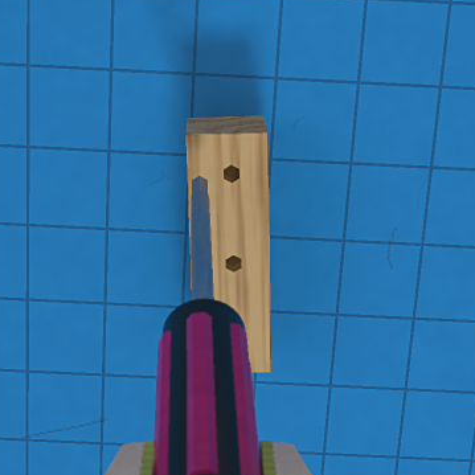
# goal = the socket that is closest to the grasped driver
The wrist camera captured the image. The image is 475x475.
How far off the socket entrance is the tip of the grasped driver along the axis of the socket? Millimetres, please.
Unclear from nearly end-on: probably 0 to 28 mm. A side view would settle it.
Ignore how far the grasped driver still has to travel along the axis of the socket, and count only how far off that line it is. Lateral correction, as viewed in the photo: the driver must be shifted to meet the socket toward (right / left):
Right
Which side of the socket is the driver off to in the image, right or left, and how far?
Left, 8.6 mm
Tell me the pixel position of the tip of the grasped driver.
(199, 183)
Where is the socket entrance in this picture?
(231, 173)
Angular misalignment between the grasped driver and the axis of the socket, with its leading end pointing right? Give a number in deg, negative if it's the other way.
-1
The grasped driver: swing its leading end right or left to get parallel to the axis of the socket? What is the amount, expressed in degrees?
Right, 1°
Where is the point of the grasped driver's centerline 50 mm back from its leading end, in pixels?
(202, 271)
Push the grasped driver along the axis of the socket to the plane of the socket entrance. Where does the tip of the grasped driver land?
(199, 174)
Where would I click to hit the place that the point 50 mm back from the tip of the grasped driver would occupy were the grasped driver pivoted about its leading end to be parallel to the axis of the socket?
(198, 235)
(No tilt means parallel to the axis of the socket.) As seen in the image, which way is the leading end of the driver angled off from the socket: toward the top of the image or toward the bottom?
top
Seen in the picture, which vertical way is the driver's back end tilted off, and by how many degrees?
Down, 10°
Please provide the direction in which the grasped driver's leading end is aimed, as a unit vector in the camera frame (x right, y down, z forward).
[-0.02, -0.45, 0.89]
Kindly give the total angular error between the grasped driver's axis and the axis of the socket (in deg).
10°
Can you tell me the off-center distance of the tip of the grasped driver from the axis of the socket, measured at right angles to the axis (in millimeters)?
8.7 mm
